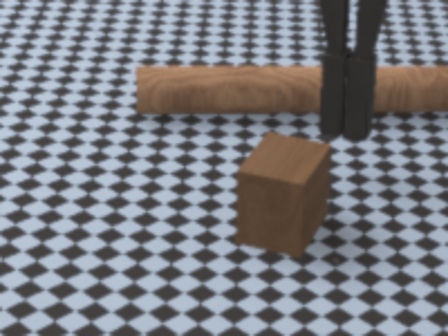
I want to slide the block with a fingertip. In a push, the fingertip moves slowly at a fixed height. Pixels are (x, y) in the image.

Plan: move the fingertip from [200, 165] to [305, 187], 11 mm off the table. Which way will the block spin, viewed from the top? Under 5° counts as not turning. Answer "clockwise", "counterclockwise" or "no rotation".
clockwise
